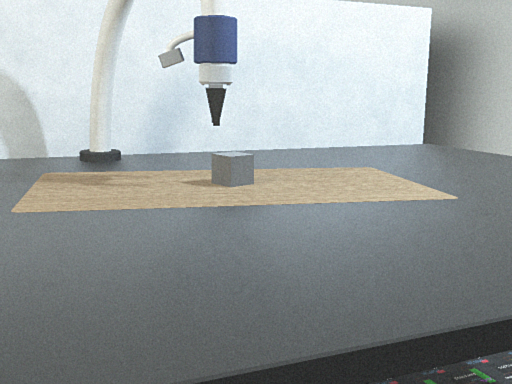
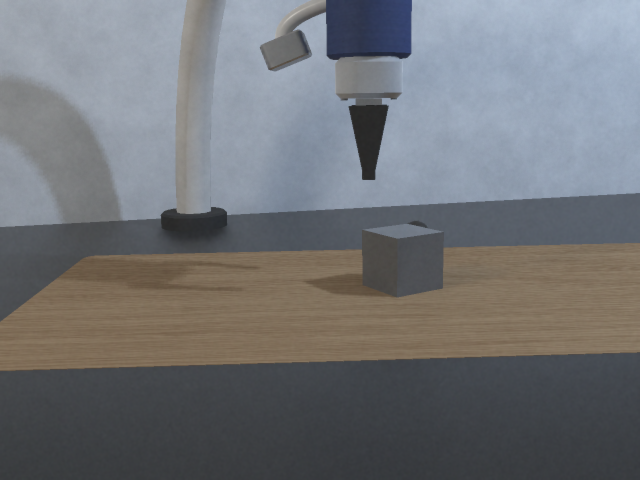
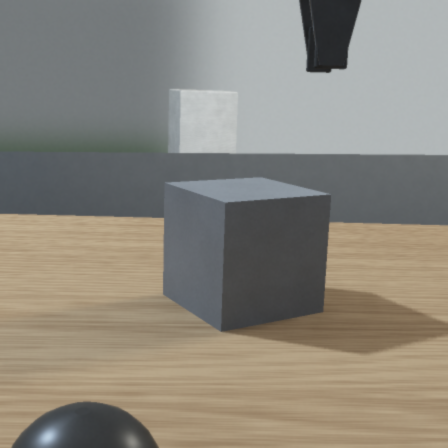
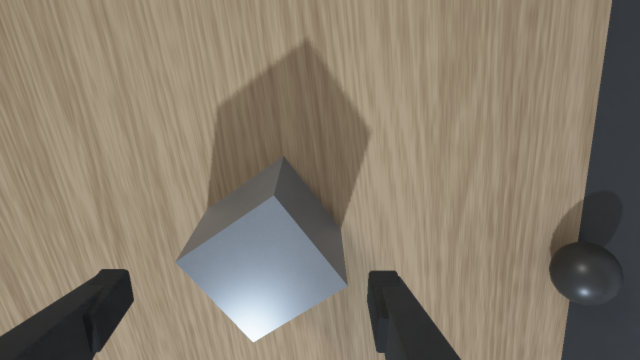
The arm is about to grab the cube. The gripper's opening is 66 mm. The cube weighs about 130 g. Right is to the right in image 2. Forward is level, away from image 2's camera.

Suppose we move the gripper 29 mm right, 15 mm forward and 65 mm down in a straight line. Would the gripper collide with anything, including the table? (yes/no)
yes
